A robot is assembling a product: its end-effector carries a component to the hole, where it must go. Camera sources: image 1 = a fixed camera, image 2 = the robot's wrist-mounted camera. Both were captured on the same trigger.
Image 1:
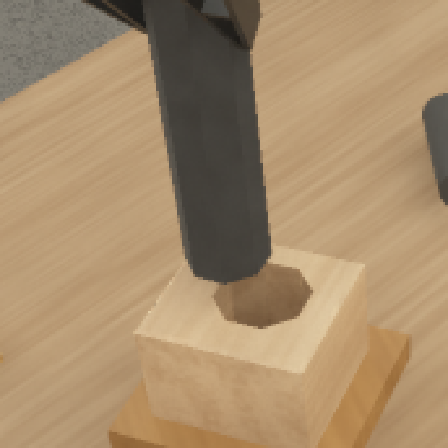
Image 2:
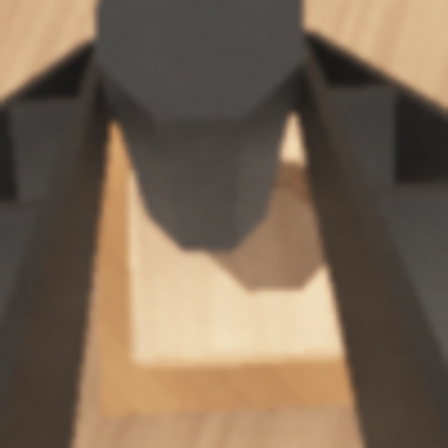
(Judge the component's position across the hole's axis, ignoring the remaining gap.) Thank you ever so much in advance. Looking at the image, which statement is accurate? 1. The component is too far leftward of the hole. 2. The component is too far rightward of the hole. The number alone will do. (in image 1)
1
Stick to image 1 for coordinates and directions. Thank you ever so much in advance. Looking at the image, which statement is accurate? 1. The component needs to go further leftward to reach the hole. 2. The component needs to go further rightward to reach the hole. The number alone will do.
2
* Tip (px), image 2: [207, 192]
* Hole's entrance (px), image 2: [271, 224]
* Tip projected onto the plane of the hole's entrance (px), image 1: [230, 272]
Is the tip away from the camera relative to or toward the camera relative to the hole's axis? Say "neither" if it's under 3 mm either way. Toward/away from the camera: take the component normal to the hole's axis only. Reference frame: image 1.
Away
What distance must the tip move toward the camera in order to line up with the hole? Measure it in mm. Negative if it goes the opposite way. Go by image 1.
10
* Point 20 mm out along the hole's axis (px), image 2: [277, 204]
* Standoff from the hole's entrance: 6 mm
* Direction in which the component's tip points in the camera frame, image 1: [0.08, 0.71, 0.70]
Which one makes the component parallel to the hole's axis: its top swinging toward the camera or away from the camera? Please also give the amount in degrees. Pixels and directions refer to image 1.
0°
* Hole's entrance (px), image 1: [262, 294]
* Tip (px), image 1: [228, 255]
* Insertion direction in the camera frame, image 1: [0.08, 0.71, 0.70]
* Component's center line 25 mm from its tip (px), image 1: [217, 180]
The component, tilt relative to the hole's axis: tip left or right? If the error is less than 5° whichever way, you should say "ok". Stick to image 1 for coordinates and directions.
ok
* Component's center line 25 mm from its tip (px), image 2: [205, 162]
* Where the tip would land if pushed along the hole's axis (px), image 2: [207, 198]
